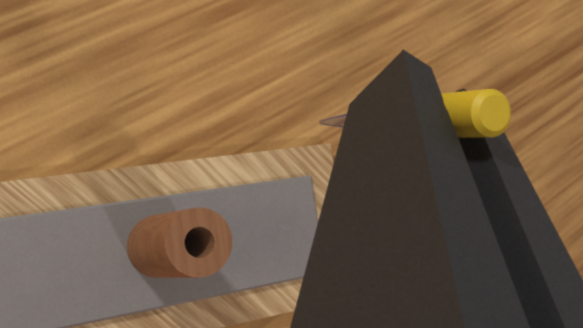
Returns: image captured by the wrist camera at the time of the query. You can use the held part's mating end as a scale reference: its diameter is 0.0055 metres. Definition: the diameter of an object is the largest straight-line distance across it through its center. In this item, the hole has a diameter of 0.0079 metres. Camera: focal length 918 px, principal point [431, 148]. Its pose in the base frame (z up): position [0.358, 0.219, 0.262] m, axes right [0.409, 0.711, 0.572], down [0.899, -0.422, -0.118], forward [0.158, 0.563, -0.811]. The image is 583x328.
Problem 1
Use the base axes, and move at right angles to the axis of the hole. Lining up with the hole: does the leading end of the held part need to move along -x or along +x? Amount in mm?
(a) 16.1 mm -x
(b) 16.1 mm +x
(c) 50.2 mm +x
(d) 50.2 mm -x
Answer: b
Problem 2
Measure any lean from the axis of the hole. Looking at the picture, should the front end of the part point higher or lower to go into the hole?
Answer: lower
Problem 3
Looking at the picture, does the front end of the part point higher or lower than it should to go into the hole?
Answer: higher
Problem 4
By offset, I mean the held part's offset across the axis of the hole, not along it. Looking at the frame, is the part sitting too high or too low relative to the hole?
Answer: Too high
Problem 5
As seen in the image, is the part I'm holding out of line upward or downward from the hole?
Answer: upward
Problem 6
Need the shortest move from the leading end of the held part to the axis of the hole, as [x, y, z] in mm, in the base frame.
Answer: [16.1, -26.1, 0.0]
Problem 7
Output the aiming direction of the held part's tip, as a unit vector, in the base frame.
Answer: [-0.07, 0.13, -0.99]
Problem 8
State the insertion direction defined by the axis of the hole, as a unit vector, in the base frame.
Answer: [0.00, 0.00, -1.00]
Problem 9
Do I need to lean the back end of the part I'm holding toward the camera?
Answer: No.
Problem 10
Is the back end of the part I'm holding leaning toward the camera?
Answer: Yes.
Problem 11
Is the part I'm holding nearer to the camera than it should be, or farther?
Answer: It's farther than it should be.
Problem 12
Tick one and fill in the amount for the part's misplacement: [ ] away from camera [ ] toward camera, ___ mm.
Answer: Away from camera, 20.7 mm
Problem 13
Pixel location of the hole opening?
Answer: [199, 242]
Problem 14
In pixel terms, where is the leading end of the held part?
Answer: [321, 122]
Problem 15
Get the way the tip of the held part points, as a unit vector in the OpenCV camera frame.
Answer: [-0.50, 0.00, 0.86]
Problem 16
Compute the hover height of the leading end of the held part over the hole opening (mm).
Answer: 36.6
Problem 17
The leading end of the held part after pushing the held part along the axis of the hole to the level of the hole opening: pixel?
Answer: [256, 141]
